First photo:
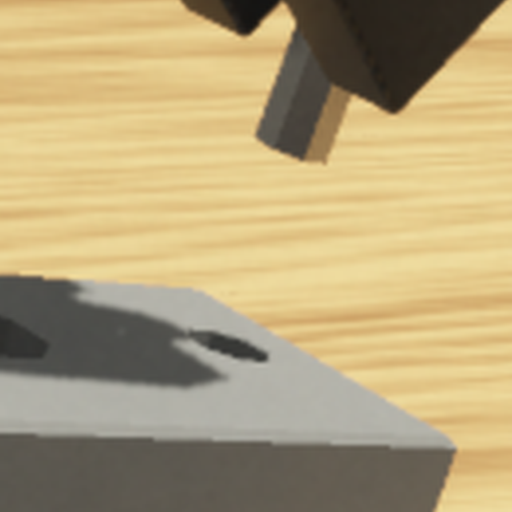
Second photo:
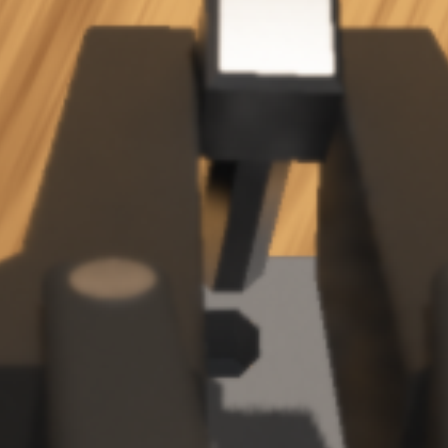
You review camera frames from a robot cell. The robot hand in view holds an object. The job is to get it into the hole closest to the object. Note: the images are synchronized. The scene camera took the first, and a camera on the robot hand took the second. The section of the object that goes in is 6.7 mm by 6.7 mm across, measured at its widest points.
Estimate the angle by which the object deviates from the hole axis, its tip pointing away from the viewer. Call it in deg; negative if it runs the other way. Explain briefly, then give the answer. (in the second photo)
If it were straight, the object would be seen about 27° from end-on
It's seen about 27° from end-on
Its tail end leans 27 - 27 = 0°
Answer: 0
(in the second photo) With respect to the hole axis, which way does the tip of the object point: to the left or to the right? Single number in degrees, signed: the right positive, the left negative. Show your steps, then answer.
Tip at [226, 260]
30 mm back along its center line: [263, 85]
If it were straight, that would be at [236, 85]
The difference has a component of 26.1 px to the right
At about 12.86 px/mm, that's 26.1 / 12.86 = 2.0 mm
Its tail end leans asin(2.0 / 30) = 4° that way, so its tip points to the left
Answer: -4
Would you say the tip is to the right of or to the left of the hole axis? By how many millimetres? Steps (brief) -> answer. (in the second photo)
Tip at [226, 260], hole at [222, 342]
Gap along the axis ≈ 18.4 mm
Pushed straight in, it lands at [222, 341]
Its miss has a component of 0.2 px to the left
Scale that way ≈ 9.82 px/mm
Offset = 0.2 / 9.82 = 0.0 mm
Answer: 0.0 mm
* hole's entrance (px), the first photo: [227, 344]
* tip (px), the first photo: [290, 147]
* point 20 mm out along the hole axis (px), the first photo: [295, 130]
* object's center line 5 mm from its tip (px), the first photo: [310, 94]
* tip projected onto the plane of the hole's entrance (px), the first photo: [228, 344]
